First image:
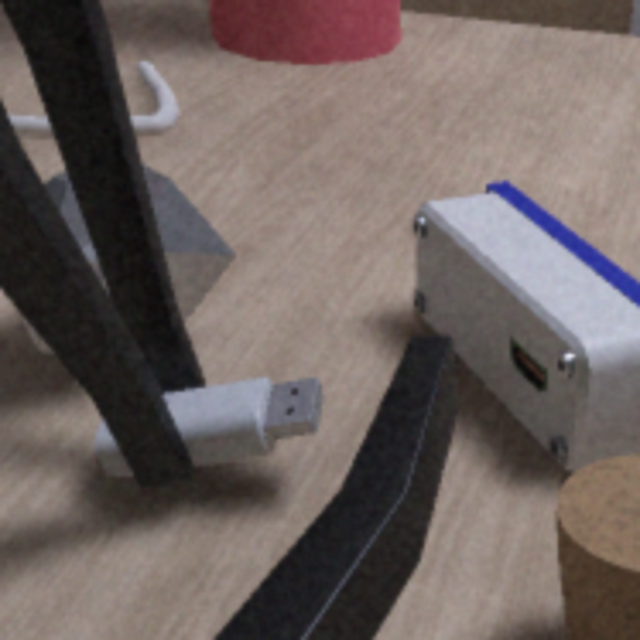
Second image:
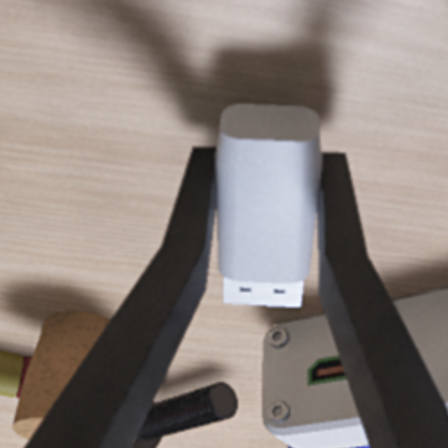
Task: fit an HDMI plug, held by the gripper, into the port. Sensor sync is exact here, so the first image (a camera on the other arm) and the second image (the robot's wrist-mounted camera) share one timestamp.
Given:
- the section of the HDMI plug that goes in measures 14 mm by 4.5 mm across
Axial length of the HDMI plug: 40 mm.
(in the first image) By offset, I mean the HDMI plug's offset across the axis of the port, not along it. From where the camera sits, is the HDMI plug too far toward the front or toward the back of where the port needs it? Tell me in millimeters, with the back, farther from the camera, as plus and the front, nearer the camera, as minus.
-0.9 mm
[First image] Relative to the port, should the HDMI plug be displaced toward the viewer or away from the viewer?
Away from the viewer
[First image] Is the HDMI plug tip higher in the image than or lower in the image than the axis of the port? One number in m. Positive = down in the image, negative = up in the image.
-0.0013
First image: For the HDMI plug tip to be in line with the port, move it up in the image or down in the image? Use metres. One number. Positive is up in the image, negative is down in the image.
-0.0013
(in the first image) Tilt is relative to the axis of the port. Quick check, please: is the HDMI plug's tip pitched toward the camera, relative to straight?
Yes
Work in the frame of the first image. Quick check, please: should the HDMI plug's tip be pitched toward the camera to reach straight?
No
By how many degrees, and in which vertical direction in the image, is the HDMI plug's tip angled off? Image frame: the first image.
3° down
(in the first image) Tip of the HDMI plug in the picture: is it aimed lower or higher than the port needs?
lower
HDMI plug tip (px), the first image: (317, 407)
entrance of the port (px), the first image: (528, 366)
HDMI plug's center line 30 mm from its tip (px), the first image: (161, 432)
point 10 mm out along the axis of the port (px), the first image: (484, 376)
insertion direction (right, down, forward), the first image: [0.87, -0.23, 0.44]
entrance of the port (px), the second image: (339, 367)
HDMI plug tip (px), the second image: (262, 296)
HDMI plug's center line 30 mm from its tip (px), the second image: (268, 172)
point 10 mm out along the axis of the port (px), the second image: (325, 353)
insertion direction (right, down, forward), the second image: [0.49, 0.51, 0.71]
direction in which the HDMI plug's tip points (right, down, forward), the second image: [0.04, 0.73, 0.68]
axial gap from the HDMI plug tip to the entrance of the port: 0.0447 m
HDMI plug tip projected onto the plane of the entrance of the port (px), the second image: (339, 374)
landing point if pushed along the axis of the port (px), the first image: (528, 360)
